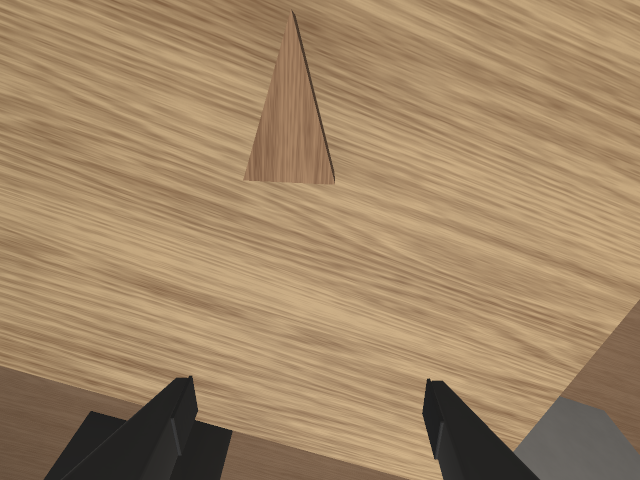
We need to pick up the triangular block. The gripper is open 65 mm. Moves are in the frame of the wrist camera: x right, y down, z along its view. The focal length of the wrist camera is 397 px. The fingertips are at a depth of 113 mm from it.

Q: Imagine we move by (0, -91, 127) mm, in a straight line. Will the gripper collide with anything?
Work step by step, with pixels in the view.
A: Path of the gripper's tip: (309, 394) to (314, 161)
Height above the table: 165 mm to 13 mm
After 139 mm, a finger hits the triangular block at (256, 181).
Answer: Yes.

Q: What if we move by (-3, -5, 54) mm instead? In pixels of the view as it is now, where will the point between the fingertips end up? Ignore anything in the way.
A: (305, 332)

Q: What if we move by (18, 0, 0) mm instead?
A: (371, 394)
